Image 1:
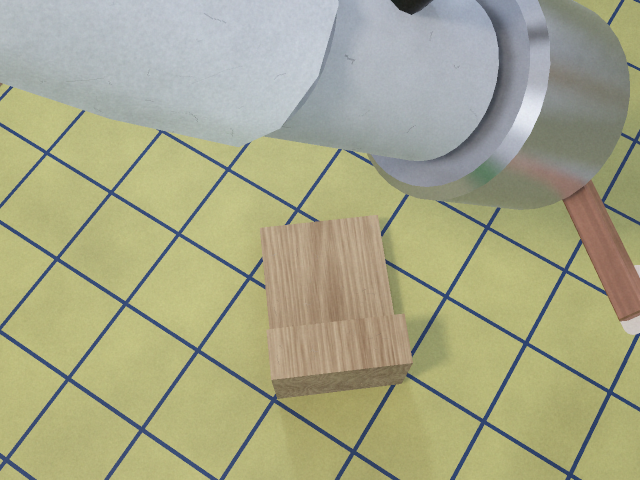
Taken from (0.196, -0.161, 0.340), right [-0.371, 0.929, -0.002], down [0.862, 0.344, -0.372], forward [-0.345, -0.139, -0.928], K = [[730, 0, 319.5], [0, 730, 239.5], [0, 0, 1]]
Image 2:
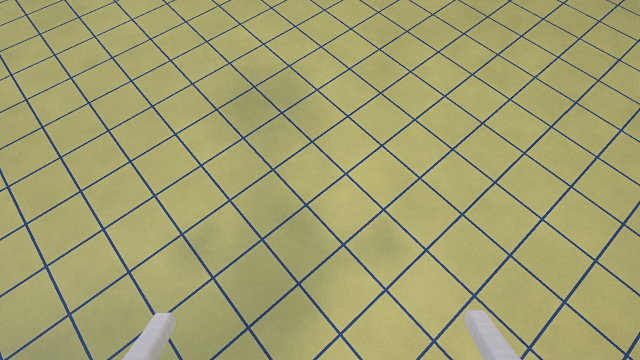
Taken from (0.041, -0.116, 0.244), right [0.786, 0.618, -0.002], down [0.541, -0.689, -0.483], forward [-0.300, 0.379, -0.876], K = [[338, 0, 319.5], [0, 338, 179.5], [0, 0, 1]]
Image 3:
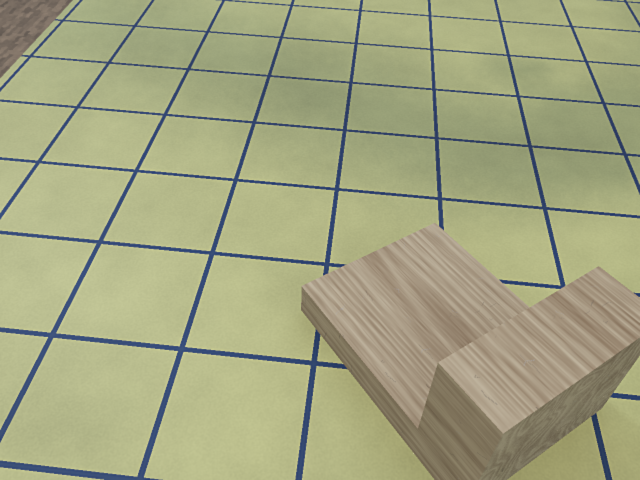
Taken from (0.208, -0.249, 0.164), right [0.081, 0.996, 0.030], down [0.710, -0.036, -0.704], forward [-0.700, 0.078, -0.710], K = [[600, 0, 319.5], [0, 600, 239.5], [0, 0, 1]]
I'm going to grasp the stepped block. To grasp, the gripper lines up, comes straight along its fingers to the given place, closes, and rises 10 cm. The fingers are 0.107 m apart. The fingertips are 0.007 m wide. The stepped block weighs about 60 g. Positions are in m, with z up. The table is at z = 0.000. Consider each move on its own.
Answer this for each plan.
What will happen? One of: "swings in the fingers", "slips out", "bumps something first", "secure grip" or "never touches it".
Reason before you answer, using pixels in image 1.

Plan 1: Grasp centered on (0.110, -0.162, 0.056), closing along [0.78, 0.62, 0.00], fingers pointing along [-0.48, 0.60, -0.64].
Open fingertips: (358, 201) and (445, 448)
Their height above the table: 0.056 m
Way in: clear.
Between the pads: nothing. They close 0.011 m to the side of it.
Answer: never touches it

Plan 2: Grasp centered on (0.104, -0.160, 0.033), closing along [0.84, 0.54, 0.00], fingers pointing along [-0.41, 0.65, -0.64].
Open fingertips: (377, 210) and (433, 445)
Their height above the table: 0.033 m
Way in: clear.
The fingers overlap it by 0.024 m from their tips.
Width at the pads: 0.021 m
Once gripped, the pads press on it head-on.
Weight: about 60 g
Center of mass: (332, 323)
The pads can hold that.
Answer: secure grip

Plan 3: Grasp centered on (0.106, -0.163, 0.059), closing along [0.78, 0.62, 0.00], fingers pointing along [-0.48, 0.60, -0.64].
Open fingertips: (359, 191) and (447, 438)
Their height above the table: 0.059 m
Way in: clear.
Between the pads: nothing. They close 0.014 m to the side of it.
Answer: never touches it

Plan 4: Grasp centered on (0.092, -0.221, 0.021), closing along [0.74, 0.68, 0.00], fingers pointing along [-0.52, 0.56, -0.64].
Open fingertips: (248, 163) and (326, 365)
Their height above the table: 0.021 m
Way in: a finger hits the stepped block at (271, 379).
Answer: bumps something first

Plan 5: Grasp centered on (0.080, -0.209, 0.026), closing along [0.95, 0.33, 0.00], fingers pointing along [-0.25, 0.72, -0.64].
Open fingertips: (311, 355) and (323, 140)
Their height above the table: 0.026 m
Way in: a finger hits the stepped block at (268, 345).
Answer: bumps something first
